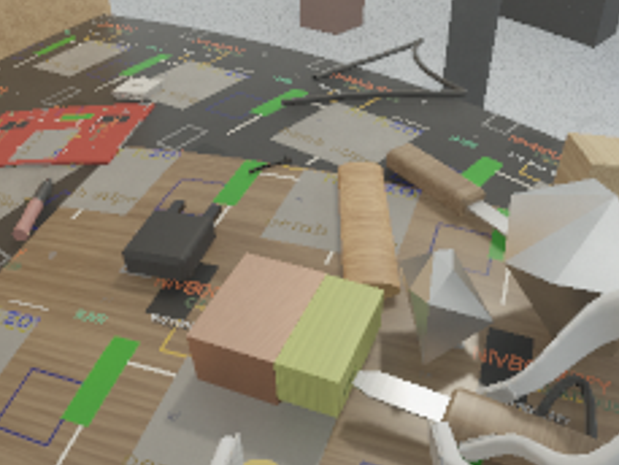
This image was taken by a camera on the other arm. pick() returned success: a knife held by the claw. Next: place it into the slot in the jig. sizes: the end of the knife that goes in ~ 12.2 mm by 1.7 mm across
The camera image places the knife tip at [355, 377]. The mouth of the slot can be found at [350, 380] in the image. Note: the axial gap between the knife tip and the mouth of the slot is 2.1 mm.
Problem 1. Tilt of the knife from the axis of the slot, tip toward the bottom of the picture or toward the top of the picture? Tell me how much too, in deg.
3.0° up

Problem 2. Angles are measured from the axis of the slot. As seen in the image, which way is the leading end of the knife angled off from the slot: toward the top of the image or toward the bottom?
top

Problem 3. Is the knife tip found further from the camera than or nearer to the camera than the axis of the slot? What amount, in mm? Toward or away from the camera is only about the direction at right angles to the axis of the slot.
Hard to tell from this view: somewhere between 7 mm nearer and 16 mm further. I'd look again from closer, or from another side.

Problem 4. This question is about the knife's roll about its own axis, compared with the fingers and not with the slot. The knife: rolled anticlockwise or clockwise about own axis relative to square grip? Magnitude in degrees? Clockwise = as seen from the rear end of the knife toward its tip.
Unclear from this view: somewhere between 14.0° clockwise and 26.0° anticlockwise. A closer look or another angle would help.

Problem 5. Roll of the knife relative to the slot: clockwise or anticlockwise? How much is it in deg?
Hard to tell from this view: somewhere between 10.0° clockwise and 30.0° anticlockwise. I'd look again from closer, or from another side.

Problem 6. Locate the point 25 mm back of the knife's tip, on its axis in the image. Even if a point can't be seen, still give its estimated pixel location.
[416, 400]

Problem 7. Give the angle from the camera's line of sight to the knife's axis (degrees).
78.5

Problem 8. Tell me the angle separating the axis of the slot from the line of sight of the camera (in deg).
79.2

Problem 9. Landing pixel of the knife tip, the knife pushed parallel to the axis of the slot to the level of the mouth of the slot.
[350, 376]
